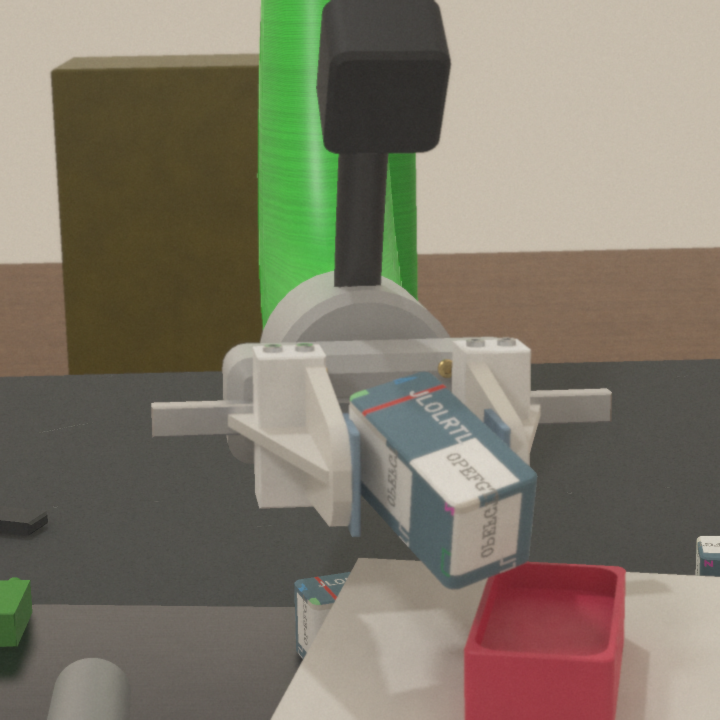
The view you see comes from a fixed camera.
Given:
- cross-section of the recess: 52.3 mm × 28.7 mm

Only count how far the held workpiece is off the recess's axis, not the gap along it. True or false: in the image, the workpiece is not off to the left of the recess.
False
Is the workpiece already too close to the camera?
No
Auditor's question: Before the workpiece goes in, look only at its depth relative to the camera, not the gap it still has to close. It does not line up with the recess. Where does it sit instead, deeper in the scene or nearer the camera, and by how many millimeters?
Deeper in the scene, 2.0 mm
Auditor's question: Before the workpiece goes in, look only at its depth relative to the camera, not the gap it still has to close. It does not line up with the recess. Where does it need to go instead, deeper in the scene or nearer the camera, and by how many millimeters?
Nearer the camera, 2.0 mm
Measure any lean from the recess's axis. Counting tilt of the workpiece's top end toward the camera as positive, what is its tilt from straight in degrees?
21°
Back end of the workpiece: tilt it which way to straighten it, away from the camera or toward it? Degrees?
Away from the camera, 21°
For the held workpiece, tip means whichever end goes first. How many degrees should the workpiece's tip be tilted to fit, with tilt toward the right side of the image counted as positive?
4°
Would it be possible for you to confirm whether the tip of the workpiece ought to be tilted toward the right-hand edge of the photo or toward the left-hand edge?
It ought to be tilted toward the right-hand edge.
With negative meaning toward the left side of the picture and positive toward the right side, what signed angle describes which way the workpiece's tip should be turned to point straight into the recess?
+4°
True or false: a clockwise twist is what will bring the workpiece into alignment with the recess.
True
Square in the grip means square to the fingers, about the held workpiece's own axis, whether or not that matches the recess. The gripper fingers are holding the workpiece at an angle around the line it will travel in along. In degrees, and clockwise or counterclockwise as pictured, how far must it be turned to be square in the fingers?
23 degrees, clockwise
